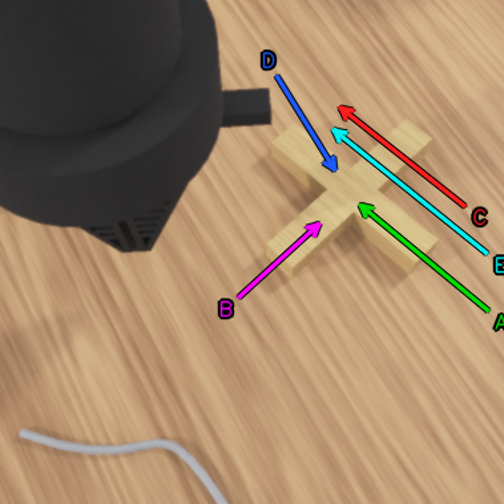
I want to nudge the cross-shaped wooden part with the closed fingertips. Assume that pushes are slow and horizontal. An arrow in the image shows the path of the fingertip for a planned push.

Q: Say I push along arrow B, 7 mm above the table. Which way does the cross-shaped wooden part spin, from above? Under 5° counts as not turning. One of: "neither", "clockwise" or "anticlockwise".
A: neither
